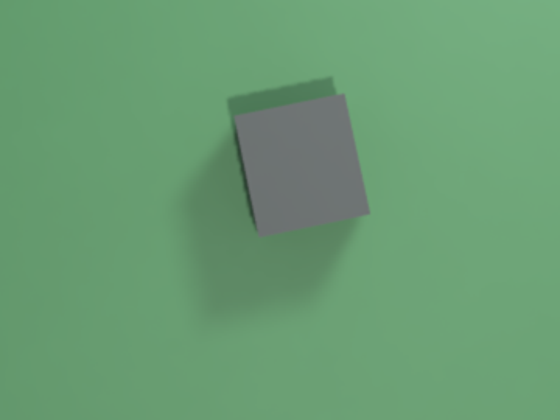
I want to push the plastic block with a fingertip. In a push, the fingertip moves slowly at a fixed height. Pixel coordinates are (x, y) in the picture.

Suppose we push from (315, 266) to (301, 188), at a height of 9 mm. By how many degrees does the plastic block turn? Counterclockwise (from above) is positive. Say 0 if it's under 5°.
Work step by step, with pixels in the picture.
In the picture, it goes mostly up.
The center of mass is at (300, 167).
The push's line passes through the center of mass.
Pushing up, through the center of mass, slides it with almost no turn.
Answer: 0
